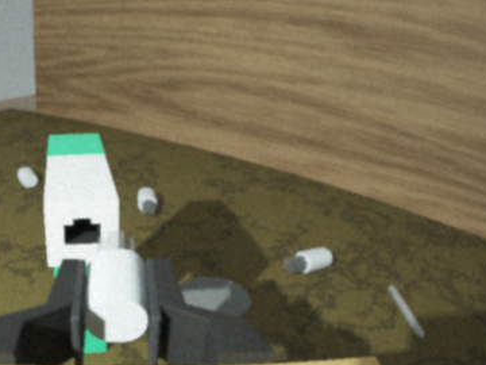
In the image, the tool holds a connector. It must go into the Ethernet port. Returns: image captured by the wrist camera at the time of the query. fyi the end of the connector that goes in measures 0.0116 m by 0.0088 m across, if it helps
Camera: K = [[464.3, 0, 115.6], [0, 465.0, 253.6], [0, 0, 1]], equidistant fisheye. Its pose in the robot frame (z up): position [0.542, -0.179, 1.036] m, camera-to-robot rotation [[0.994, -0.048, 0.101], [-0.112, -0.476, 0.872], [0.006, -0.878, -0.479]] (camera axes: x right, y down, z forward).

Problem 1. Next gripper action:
Tilt the connector's tail end 7 deg right, pivoting on its leading end. Move the connector 11 mm left and 2 mm toward the camera. Then push it straight in.

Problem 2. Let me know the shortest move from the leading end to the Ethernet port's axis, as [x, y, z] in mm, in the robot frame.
[-10.9, 0.0, 0.4]

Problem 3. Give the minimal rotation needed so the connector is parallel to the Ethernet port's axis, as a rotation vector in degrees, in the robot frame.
[-2, 0, 6]
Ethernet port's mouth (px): (82, 234)
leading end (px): (116, 245)
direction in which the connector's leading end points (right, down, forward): [0.00, -0.50, 0.86]
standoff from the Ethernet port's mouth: 9 mm
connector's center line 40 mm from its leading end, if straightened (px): (133, 316)
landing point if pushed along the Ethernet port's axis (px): (113, 233)
